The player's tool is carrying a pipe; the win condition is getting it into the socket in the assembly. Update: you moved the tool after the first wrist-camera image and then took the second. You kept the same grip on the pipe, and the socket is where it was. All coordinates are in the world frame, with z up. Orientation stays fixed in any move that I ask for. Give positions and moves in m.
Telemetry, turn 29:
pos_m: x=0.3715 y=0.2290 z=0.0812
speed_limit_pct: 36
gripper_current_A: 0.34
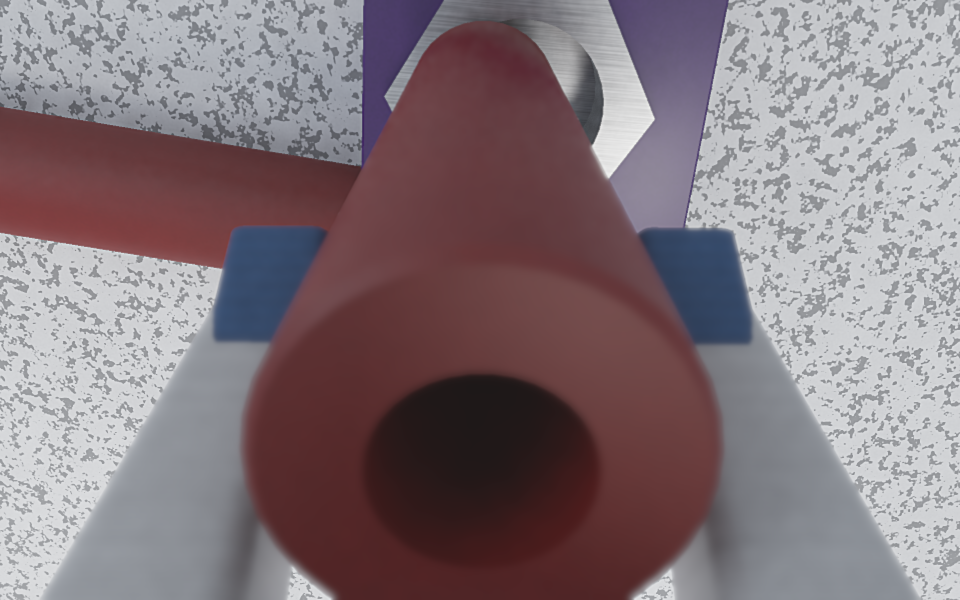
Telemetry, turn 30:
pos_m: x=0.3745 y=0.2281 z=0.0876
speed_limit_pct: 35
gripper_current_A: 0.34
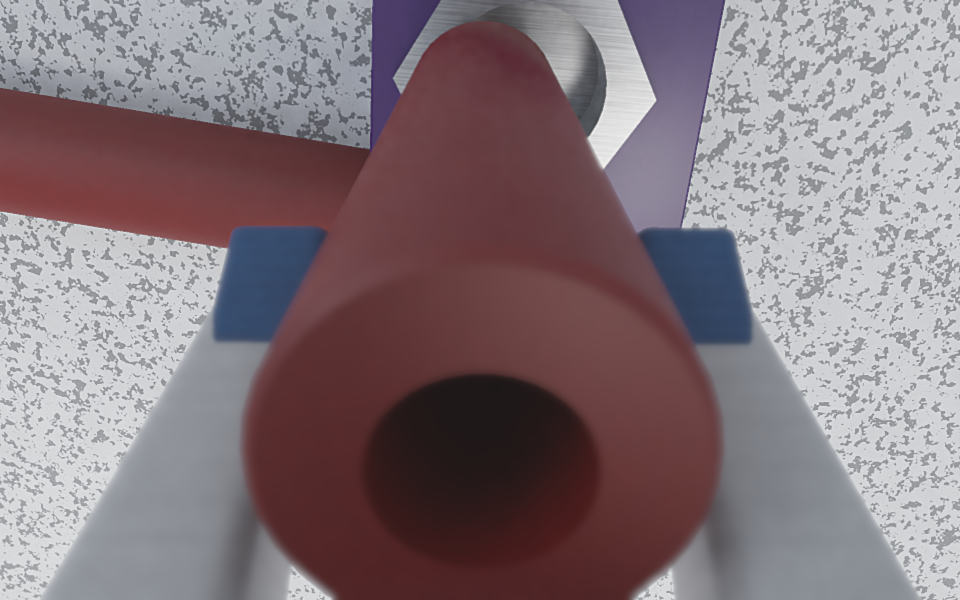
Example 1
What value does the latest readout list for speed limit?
35%

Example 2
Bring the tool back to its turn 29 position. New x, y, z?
x=0.3715 y=0.2290 z=0.0812
